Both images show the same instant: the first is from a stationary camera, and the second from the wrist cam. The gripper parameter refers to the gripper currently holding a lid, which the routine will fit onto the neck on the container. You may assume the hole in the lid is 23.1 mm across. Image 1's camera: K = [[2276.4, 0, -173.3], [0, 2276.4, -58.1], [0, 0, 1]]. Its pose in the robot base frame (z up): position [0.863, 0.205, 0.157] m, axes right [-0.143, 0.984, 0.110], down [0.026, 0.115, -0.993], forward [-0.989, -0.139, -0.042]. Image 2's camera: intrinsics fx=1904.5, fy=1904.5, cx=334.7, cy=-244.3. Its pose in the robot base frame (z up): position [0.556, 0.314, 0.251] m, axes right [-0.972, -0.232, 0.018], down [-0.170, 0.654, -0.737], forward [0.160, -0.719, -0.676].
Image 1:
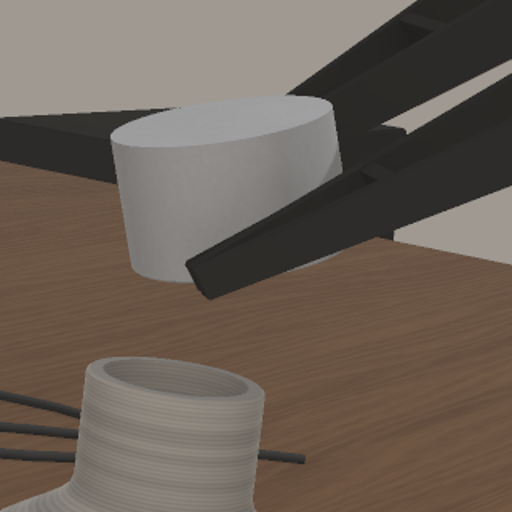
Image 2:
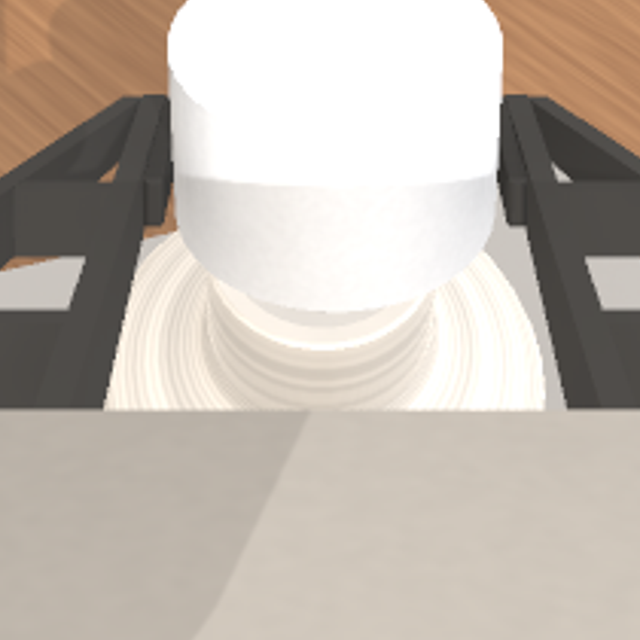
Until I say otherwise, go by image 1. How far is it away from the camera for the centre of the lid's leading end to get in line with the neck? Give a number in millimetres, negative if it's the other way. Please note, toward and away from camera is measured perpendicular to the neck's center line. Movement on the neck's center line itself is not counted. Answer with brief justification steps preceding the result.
Image 1: lower end at [241, 252], neck at [175, 377]
Image 2: lower end at [335, 202], neck at [322, 241]
Let g be the gap along the axis, d the offset away from image 1's camera, and s the offset to the right in image 1
s ≈ 6.2 mm
In image 1 it looks 16.4 mm out along the axis: 0.98 g + 0.21 d = 16.4
In image 2 it looks 1.0 mm across the axis (right is positive): 0.97 d - 0.26 s = 1.0
Solving: g = 16.2 mm, d = 2.7 mm
Final answer: -2.7

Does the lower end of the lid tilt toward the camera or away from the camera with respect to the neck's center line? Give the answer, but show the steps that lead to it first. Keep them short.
If it were straight, the lid would be seen about 81° from end-on
It's seen about 76° from end-on
Its top leans 81 - 76 = 5° toward the camera, so its lower end points away from the camera
Final answer: Away

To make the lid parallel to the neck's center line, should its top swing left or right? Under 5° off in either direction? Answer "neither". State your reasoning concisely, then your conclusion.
Lower end at [241, 252]
10 mm back along its center line: [228, 174]
If it were straight, that would be at [250, 173]
The difference has a component of 21.7 px left
At about 8.18 px/mm, that's 21.7 / 8.18 = 2.7 mm
Its top leans asin(2.7 / 10) = 16° that way, so its lower end points right
Final answer: Right

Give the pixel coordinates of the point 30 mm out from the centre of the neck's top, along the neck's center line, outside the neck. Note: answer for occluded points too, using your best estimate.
[203, 138]

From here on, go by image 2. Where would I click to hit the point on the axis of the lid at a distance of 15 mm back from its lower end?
[335, 58]

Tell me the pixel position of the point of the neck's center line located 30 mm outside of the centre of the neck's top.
[326, 39]

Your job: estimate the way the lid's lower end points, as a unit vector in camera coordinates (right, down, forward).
[0.00, 0.90, 0.44]

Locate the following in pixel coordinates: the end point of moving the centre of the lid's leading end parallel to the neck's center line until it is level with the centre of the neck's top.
[332, 304]

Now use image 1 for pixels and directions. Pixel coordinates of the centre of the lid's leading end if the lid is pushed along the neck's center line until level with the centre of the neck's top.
[226, 380]

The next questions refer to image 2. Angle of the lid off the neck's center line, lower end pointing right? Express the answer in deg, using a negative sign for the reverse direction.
1

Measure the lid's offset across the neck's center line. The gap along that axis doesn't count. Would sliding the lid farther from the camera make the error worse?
No

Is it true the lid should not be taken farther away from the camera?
No
